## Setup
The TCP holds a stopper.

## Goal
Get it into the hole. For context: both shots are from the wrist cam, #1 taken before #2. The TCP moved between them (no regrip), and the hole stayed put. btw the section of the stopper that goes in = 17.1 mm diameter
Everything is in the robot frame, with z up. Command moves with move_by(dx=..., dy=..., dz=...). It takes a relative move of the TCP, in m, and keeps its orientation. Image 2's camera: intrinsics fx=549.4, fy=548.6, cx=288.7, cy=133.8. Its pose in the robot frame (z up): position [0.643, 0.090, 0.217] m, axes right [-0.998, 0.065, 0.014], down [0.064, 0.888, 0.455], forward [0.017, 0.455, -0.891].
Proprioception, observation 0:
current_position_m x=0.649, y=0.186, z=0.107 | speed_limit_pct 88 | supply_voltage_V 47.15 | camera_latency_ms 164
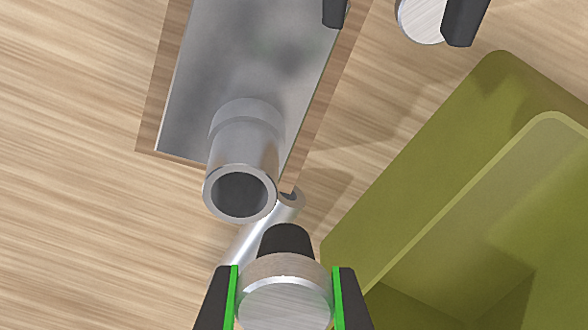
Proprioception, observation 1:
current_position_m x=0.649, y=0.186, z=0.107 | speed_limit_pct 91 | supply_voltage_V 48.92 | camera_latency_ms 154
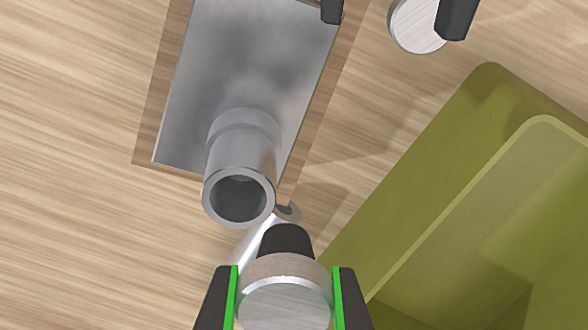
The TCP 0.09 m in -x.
move_by(dx=-0.090, dy=0.000, dz=0.000)
